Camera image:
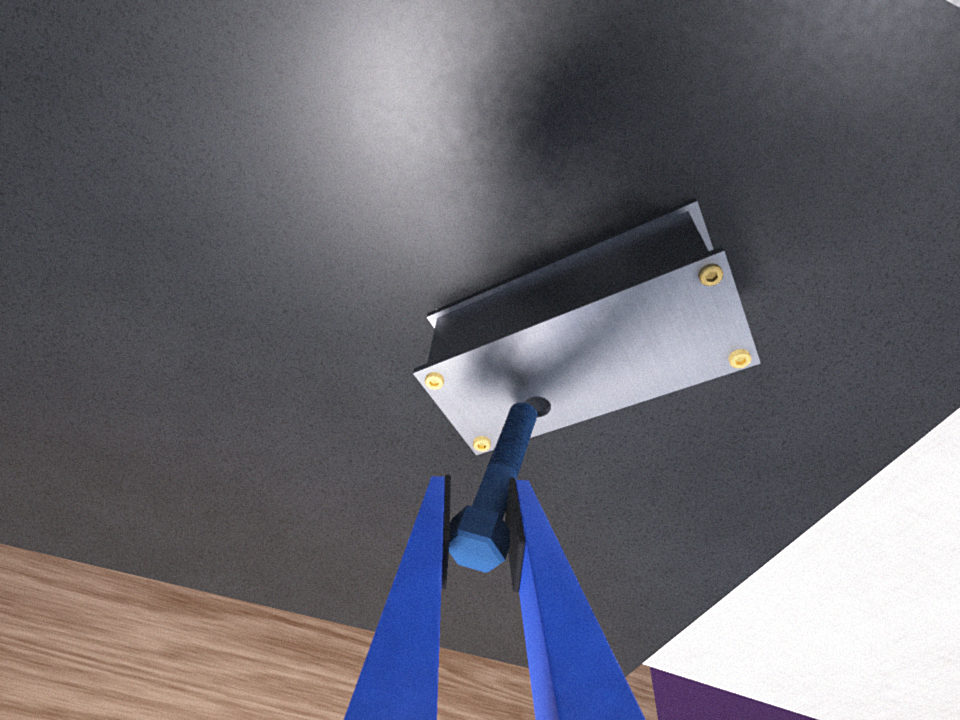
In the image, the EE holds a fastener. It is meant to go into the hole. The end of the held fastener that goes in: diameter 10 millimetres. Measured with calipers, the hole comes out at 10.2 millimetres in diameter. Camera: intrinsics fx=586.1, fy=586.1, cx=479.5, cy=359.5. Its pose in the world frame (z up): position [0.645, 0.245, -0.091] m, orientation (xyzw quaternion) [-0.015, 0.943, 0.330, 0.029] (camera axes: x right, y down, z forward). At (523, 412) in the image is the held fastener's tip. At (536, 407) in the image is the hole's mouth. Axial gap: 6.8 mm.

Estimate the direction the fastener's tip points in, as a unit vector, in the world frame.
[-0.23, 0.01, -0.97]

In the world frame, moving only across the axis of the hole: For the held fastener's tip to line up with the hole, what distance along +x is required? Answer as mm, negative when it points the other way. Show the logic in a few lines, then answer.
Move right ≈ 4.6 mm, along [-1.00, -0.06, 0.00]
Move to the far side ≈ 3.8 mm, along [-0.06, 1.00, 0.00]
x: 4.6 × -1.0 + 3.8 × -0.06 = -4.8 mm
So: -4.8

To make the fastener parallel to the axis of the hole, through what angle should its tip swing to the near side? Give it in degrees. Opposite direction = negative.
2

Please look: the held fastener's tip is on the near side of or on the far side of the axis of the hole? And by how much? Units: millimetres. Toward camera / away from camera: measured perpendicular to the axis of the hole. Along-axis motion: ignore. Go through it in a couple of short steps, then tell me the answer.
Tip at (523, 412), hole at (536, 407)
Gap along the axis ≈ 6.8 mm
Pushed straight in, it lands at (523, 399)
Its miss has a component of 7.9 px to the near side
Scale that way ≈ 2.07 px/mm
Offset = 7.9 / 2.07 = 3.8 mm
So: near side, 3.8 mm

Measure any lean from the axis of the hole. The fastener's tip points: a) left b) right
b

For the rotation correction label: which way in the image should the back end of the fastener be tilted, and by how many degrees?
Right, 13°

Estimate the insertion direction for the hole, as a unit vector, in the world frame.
[0.00, 0.00, -1.00]

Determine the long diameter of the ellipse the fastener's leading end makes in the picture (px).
28 px

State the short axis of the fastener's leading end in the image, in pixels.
20 px

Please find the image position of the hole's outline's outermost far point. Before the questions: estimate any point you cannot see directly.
(536, 417)

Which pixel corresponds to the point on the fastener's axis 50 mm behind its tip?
(481, 528)

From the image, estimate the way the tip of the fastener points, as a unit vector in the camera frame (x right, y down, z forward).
[0.29, -0.58, 0.76]

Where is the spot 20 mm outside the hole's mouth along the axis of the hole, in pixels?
(537, 448)

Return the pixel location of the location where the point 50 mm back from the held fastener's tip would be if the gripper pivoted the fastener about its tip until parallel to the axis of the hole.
(522, 536)
